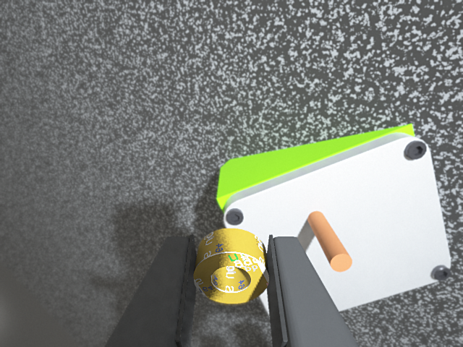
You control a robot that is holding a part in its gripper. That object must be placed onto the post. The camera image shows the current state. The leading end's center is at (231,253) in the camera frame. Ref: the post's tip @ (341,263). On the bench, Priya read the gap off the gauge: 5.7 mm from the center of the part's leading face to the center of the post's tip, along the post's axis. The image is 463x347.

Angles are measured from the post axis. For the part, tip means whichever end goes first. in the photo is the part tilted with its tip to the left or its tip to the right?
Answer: right

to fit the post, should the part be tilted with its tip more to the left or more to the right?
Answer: left

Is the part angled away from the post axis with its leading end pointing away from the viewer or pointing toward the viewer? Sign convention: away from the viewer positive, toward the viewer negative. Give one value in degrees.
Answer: -10.1

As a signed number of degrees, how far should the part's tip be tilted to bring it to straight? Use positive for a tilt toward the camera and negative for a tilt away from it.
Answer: -10.1°

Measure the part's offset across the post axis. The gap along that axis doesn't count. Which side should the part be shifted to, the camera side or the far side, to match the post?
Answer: The far side, 17.2 mm.

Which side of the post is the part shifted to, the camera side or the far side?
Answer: The camera side, 17.2 mm.

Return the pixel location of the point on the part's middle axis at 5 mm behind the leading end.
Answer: (231,267)

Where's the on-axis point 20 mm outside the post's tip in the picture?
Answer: (372,317)

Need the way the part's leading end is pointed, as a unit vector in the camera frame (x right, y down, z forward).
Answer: [0.03, -0.51, 0.86]

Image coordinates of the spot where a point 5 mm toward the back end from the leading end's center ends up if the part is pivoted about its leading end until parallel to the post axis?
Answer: (231,265)

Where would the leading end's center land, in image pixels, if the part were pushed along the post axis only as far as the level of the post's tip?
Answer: (232,241)
